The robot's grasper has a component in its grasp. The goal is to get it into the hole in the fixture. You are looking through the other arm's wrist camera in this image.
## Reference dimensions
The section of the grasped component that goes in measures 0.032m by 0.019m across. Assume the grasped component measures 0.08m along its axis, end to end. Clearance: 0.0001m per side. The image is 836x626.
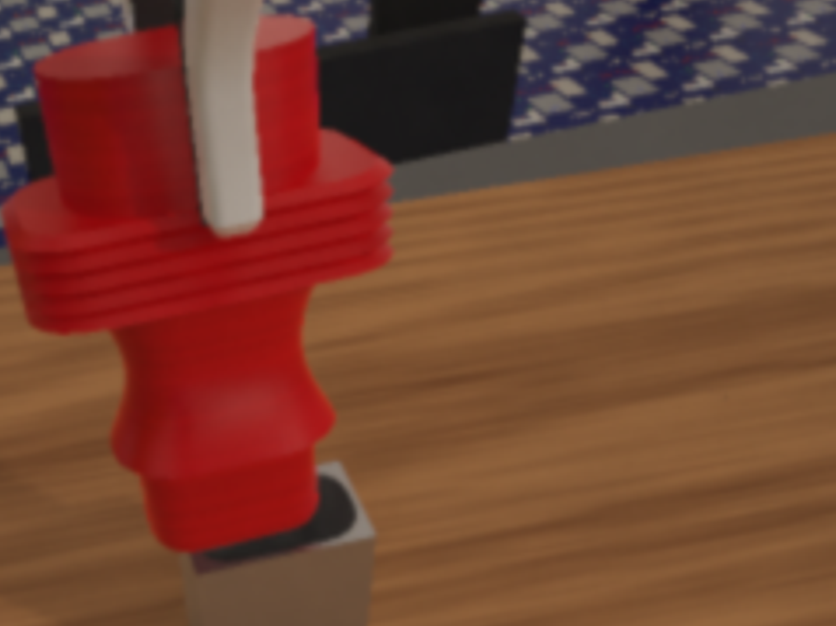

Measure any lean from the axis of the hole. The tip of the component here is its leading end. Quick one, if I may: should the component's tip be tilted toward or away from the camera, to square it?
Away
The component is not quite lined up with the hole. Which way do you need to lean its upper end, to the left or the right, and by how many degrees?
To the right, 3°
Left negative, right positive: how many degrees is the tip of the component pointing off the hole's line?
3°
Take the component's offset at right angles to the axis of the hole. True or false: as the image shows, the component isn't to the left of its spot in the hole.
False
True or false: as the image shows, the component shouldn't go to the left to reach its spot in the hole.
True
